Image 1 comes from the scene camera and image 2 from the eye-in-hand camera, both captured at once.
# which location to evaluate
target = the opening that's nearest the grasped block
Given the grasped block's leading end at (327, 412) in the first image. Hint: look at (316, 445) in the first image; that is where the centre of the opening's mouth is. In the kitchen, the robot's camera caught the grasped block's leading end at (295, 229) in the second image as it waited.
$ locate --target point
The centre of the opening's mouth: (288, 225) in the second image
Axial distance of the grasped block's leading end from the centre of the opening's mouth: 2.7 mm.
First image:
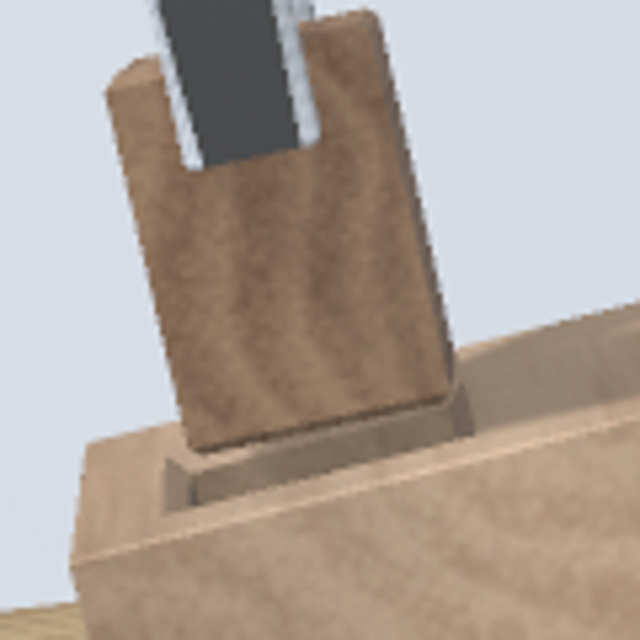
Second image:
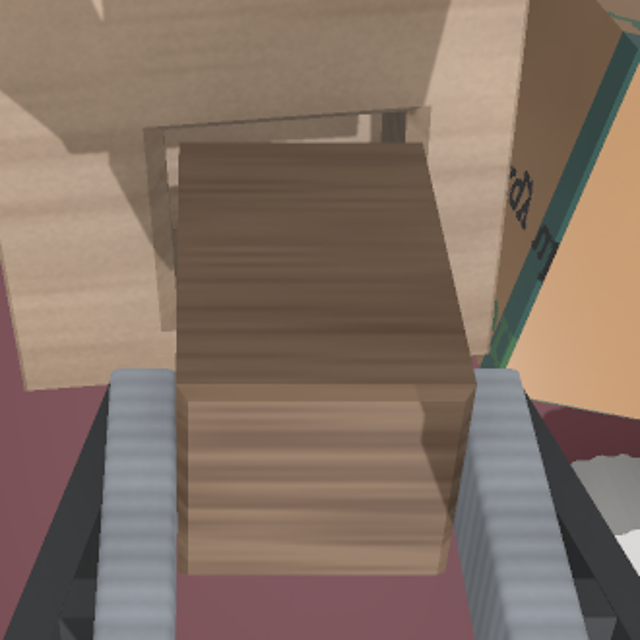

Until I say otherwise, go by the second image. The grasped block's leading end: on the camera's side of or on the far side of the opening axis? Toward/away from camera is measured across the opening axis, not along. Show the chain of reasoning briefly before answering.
The second image: leading end at (295, 229), opening at (288, 225)
The first image: leading end at (327, 412), opening at (316, 445)
Let g be the gap along the axis, d the offset away from the second image's camera, and s the offset to the right in the second image
s ≈ 0.6 mm
In the second image it looks 0.6 mm out along the axis: 0.67 g + 0.74 d = 0.6
In the first image it looks 2.6 mm out along the axis: 0.98 g - 0.02 d - 0.19 s = 2.6
Solving: g = 2.7 mm, d = -1.7 mm
=> camera's side

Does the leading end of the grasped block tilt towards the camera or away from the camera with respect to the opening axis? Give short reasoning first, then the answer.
If it were straight, the grasped block would be seen about 42° from end-on
It's seen about 40° from end-on
Its tail end leans 42 - 40 = 2° towards the camera, so its leading end points away from the camera
=> away

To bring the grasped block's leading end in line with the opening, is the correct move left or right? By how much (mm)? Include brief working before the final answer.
Leading end at (295, 229), opening at (288, 225)
Gap along the axis ≈ 2.7 mm
Pushed straight in, it lands at (292, 212)
Its miss has a component of 5.7 px right
Scale that way ≈ 9.54 px/mm
Offset = 5.7 / 9.54 = 0.6 mm
=> 0.6 mm left

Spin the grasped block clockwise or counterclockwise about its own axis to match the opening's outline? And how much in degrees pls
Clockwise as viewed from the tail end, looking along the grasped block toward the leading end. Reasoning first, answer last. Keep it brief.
Across its leading end, its midline runs from (189, 229) to (400, 229)
Matched to the opening, that would run from (189, 233) to (401, 225)
So it's rolled about 3° clockwise
=> 3° counterclockwise

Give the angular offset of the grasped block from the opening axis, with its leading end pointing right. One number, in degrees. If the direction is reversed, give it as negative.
+3

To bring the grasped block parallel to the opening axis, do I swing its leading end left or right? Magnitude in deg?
3° left
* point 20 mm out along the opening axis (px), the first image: (260, 232)
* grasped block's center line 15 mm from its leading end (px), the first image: (290, 250)
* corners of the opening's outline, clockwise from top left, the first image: (185, 452), (442, 386), (454, 436), (183, 506)
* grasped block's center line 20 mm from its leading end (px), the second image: (308, 370)
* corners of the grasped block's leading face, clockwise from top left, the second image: (189, 144), (410, 144), (392, 307), (189, 307)
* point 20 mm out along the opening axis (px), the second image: (312, 365)
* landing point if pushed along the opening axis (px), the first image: (334, 441)

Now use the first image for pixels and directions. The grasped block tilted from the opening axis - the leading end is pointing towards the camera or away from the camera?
towards

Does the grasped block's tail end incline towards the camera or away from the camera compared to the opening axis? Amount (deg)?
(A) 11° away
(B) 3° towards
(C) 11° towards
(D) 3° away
D
